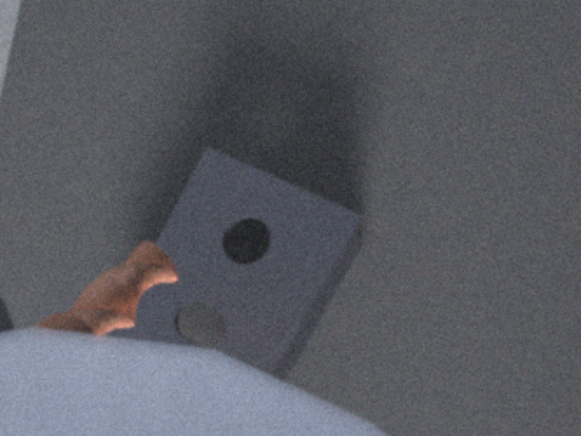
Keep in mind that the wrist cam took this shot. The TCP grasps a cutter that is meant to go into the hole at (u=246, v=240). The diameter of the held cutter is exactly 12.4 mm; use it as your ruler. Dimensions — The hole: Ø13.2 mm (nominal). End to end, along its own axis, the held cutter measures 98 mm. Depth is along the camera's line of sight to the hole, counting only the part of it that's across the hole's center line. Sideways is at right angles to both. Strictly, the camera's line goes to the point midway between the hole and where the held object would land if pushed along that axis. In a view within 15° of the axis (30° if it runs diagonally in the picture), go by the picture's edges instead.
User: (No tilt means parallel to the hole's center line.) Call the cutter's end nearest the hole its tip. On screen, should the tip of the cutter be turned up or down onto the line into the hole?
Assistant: down
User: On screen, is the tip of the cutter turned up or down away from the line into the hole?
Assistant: up
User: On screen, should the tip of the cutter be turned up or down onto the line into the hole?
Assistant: down
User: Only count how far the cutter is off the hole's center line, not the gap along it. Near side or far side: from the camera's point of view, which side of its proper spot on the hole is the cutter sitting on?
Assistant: Far side
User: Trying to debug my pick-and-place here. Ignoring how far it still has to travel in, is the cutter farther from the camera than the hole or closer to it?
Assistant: Farther
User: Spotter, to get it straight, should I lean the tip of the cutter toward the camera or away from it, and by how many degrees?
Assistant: Toward the camera, 17°
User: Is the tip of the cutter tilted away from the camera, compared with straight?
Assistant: Yes
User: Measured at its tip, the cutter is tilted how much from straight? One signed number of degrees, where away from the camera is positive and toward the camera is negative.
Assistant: +17°
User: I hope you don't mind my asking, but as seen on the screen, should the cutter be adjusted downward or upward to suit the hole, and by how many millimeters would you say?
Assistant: Upward, 14.8 mm
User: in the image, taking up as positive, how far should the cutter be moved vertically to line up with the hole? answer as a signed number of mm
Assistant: +14.8 mm
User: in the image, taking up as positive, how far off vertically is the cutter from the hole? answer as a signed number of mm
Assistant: -14.8 mm
